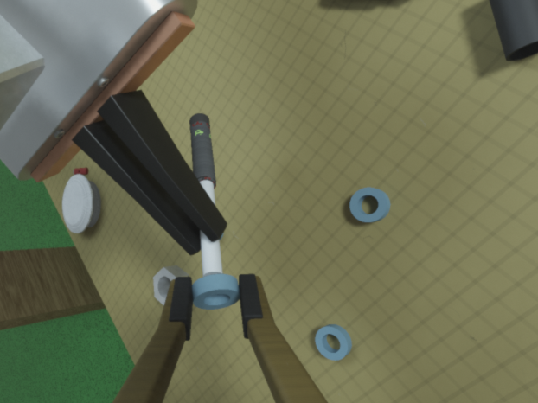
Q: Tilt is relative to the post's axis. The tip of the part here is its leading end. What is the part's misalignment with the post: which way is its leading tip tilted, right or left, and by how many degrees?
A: Left, 3 degrees
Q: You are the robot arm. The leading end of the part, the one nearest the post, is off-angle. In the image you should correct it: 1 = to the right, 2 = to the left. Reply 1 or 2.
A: 1
